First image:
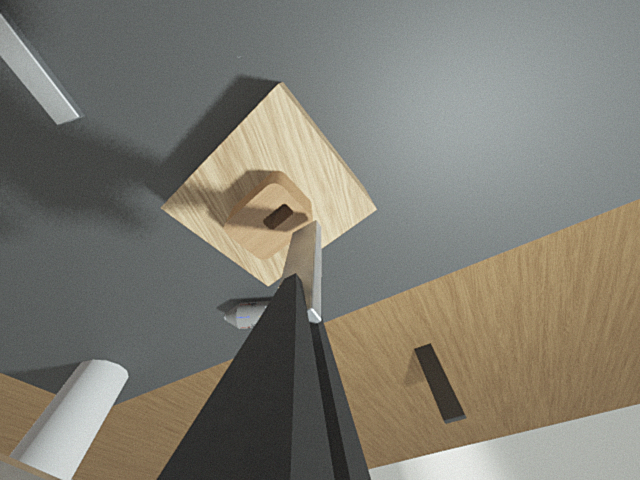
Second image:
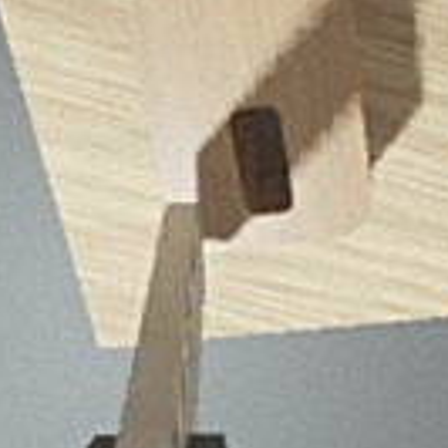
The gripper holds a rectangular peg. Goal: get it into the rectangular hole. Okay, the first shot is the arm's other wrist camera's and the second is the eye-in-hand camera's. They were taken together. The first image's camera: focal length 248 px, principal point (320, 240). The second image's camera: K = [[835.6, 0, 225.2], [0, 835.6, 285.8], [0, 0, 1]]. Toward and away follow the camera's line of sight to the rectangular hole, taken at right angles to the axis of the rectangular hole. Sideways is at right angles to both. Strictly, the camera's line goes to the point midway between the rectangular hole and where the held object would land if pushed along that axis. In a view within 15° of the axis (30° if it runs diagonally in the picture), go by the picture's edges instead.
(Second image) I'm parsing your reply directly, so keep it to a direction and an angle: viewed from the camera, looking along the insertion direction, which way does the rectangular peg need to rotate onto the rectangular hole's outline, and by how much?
counterclockwise 9°

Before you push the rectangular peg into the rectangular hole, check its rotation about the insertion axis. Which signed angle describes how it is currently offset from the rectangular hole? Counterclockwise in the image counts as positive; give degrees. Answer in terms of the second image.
-9°

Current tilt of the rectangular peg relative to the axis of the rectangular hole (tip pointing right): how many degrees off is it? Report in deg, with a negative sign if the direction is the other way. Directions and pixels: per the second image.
-7

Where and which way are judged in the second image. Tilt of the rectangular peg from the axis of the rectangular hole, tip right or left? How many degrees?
left, 7 deg

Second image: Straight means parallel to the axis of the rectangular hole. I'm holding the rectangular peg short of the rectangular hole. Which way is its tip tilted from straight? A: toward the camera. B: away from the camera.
B

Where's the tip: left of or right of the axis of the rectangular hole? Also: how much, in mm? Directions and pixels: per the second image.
left, 8.2 mm

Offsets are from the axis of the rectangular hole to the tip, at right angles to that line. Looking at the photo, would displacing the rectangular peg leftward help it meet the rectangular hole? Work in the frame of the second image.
No

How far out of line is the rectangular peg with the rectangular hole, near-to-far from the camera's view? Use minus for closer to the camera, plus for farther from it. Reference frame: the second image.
+19.2 mm

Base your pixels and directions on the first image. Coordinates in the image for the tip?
(306, 230)

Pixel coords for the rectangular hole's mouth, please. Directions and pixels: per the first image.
(277, 217)

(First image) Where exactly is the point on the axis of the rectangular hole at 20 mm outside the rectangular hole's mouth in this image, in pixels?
(275, 232)

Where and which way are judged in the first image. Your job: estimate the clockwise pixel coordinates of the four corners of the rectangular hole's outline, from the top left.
(261, 221), (284, 202), (294, 212), (271, 231)

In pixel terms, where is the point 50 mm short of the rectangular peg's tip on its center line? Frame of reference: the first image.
(301, 271)

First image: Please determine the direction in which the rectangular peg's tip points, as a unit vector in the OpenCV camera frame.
[0.01, -0.46, 0.89]

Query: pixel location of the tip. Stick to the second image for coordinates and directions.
(185, 248)

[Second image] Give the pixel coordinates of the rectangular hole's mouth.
(261, 162)

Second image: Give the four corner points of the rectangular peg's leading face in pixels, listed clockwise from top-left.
(163, 202), (201, 201), (206, 291), (169, 292)

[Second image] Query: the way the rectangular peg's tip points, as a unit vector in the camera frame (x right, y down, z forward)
[0.01, -0.46, 0.89]

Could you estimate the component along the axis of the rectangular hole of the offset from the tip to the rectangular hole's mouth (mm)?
10.8 mm

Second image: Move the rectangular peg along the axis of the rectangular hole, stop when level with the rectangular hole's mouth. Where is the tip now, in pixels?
(194, 227)

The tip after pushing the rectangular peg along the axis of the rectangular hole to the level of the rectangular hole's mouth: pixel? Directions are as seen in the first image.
(306, 222)
